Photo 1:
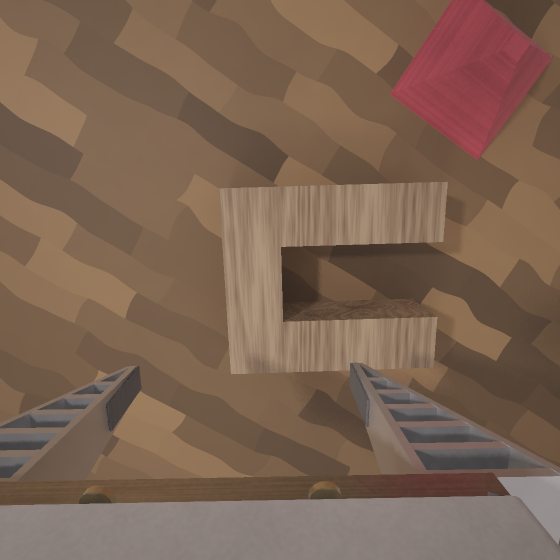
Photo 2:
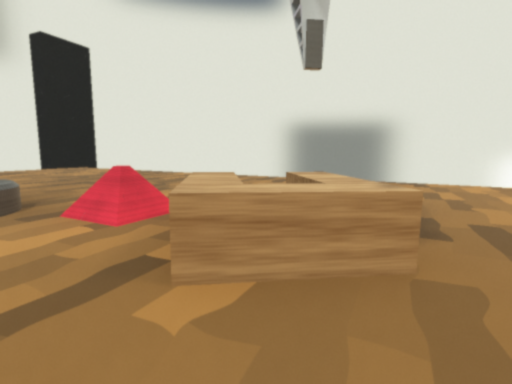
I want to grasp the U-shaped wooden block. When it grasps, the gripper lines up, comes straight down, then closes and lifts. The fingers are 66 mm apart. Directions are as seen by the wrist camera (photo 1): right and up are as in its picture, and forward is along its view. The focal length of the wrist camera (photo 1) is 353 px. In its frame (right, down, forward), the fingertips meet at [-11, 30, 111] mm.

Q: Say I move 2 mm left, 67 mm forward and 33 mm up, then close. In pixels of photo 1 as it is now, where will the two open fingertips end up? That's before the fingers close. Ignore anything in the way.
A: [189, 275] and [320, 273]

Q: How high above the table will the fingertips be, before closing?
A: 9 mm

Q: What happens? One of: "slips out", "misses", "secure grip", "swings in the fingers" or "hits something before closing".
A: secure grip
